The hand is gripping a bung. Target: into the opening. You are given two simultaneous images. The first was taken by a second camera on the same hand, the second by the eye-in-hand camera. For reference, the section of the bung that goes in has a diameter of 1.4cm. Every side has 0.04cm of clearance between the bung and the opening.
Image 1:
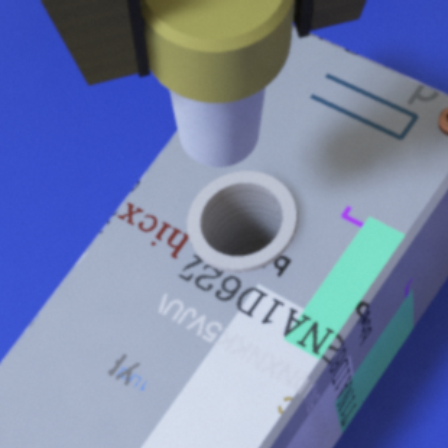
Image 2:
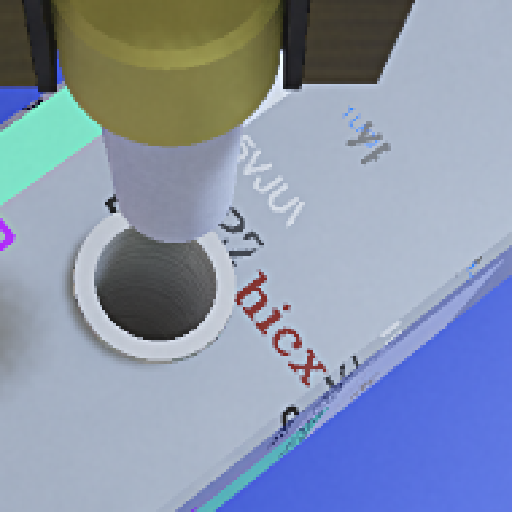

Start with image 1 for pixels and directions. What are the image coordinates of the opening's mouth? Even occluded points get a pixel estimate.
(241, 219)
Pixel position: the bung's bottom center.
(219, 131)
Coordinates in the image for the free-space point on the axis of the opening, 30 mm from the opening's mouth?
(207, 113)
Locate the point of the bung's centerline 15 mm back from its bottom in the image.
(217, 72)
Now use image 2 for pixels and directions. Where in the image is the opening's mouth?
(155, 281)
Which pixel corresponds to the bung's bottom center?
(174, 189)
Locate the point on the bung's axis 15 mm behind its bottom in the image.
(171, 101)
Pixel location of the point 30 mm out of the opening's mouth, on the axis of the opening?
(189, 168)
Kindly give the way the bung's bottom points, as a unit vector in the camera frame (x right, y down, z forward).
[-0.01, 0.25, 0.97]
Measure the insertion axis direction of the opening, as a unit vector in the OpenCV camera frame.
[-0.15, 0.14, 0.98]
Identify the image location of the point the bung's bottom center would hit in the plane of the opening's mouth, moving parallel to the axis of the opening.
(148, 281)
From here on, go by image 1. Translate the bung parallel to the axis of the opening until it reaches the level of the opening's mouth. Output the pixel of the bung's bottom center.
(246, 217)
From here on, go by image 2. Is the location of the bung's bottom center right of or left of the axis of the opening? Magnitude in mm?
1 mm left
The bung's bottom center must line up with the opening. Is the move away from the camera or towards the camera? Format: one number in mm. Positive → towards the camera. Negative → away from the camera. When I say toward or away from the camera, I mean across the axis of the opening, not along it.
0
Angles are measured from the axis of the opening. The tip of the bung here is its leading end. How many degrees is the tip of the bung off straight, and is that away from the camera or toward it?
4°, toward the camera
